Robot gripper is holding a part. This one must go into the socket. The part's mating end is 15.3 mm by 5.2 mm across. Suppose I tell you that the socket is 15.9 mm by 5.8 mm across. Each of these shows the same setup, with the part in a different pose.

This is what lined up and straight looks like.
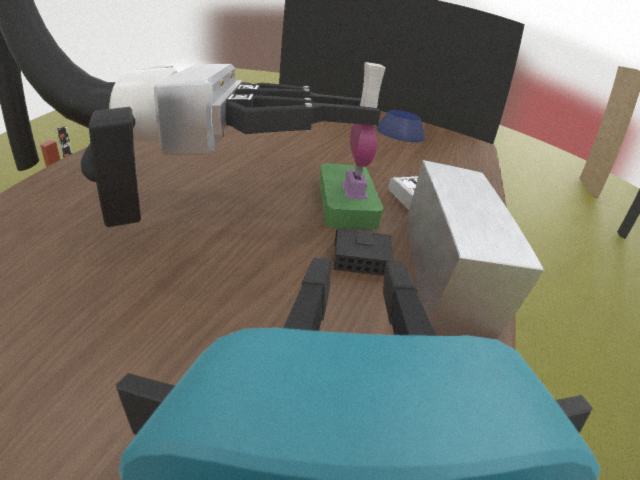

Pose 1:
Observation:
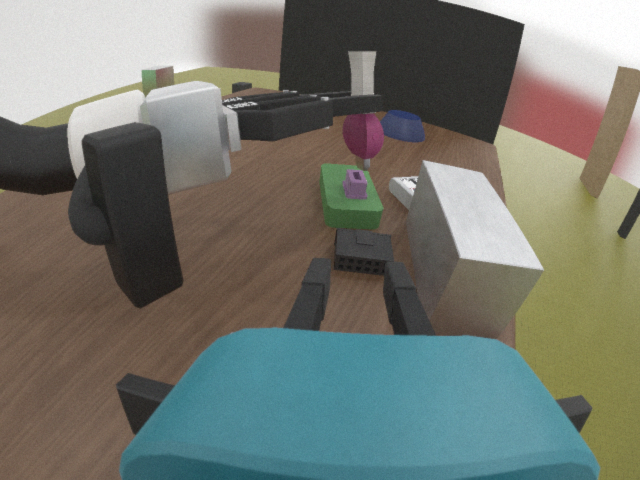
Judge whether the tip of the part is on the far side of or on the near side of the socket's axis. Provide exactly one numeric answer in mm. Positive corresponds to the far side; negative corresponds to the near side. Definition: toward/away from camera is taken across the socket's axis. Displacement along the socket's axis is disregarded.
-10.9
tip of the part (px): (362, 169)
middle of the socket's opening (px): (356, 175)
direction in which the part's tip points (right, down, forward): [0.04, 0.84, 0.53]

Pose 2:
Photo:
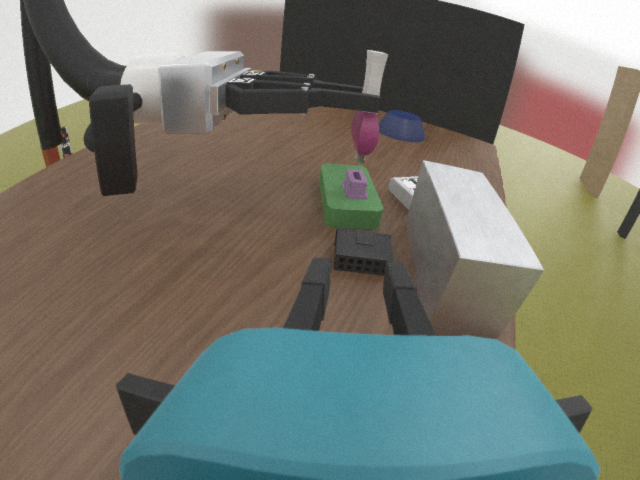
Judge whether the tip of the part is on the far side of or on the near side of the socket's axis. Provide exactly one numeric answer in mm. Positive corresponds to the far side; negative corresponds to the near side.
0.1
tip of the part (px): (358, 163)
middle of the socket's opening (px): (356, 175)
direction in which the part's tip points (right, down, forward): [-0.10, 0.79, 0.60]

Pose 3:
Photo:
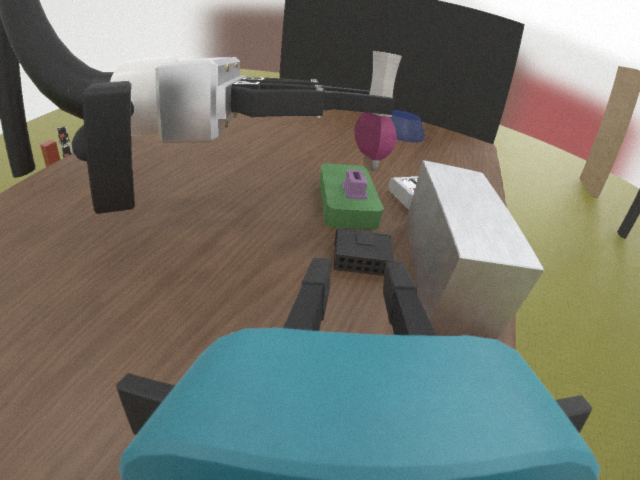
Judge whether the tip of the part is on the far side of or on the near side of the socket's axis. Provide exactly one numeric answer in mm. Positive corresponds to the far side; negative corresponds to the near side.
-10.3
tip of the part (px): (368, 169)
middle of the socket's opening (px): (356, 175)
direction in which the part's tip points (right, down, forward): [-0.09, 0.81, 0.58]

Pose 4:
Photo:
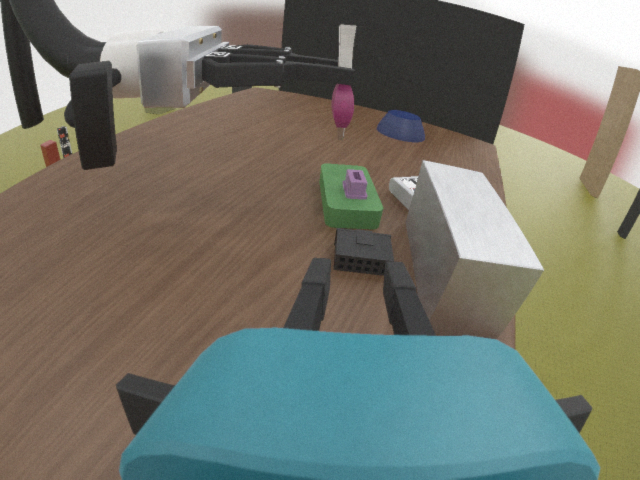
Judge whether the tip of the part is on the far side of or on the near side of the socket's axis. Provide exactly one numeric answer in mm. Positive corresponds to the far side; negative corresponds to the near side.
4.8
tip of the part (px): (339, 138)
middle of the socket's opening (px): (356, 175)
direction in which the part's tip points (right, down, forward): [-0.05, 0.85, 0.52]

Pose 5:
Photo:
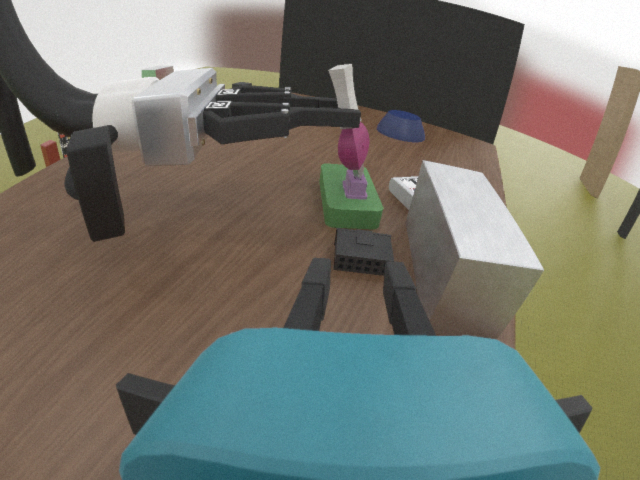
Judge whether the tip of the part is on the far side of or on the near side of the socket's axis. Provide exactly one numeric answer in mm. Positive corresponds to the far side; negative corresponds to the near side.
-3.6
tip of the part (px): (359, 176)
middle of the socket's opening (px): (356, 175)
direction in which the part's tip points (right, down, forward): [0.20, 0.77, 0.60]

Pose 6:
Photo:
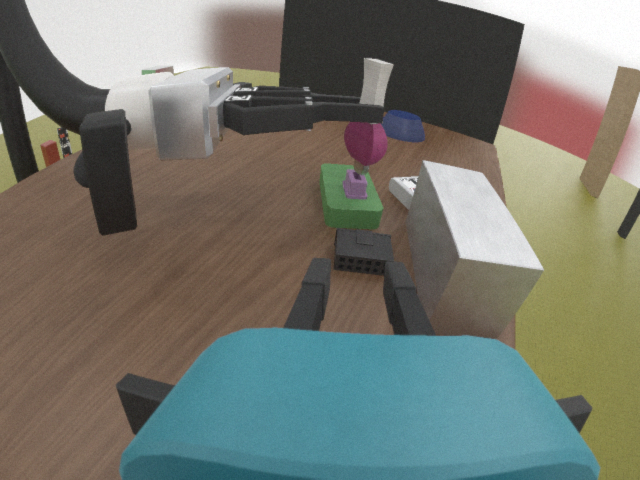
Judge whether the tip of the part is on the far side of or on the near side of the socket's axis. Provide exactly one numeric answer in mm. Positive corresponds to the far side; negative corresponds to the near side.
-5.8
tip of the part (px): (359, 172)
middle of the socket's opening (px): (356, 175)
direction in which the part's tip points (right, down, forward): [-0.10, 0.77, 0.64]

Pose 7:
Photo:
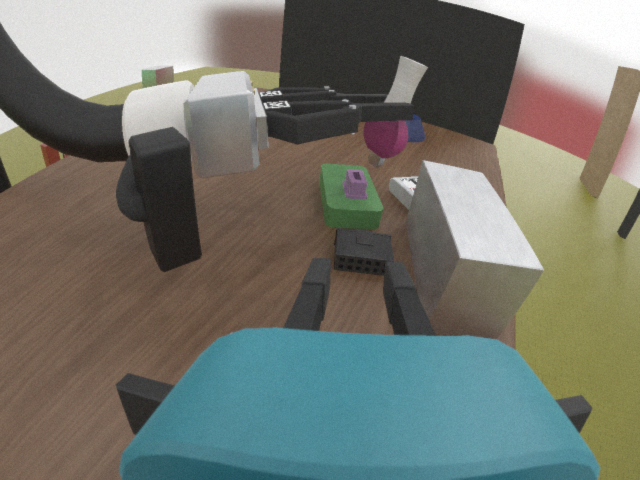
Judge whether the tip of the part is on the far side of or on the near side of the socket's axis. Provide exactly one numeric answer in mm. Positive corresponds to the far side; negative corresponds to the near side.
3.8
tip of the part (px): (373, 164)
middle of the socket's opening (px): (356, 175)
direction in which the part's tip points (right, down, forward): [-0.27, 0.74, 0.61]
